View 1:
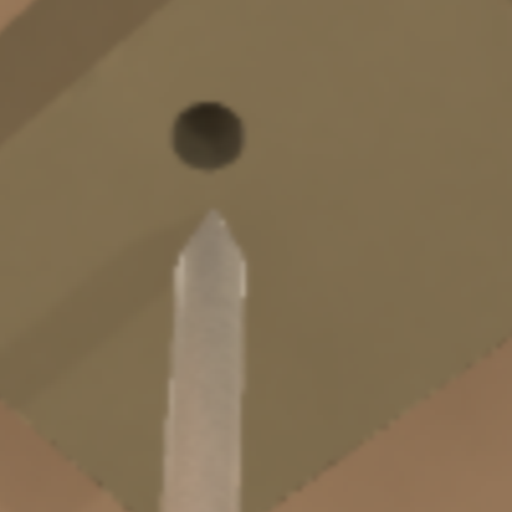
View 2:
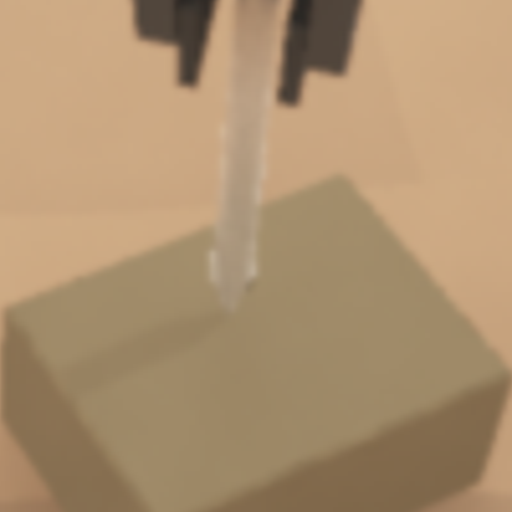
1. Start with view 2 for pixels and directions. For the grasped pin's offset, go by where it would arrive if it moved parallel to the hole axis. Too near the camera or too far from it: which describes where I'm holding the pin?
Too near the camera.
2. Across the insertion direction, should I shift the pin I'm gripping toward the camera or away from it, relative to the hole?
I should shift it away from the camera.
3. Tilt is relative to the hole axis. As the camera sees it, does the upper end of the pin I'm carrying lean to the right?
No
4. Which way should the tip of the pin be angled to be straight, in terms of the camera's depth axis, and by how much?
Toward the camera, 2°
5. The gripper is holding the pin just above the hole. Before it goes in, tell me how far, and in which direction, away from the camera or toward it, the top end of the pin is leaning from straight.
2 degrees, toward the camera
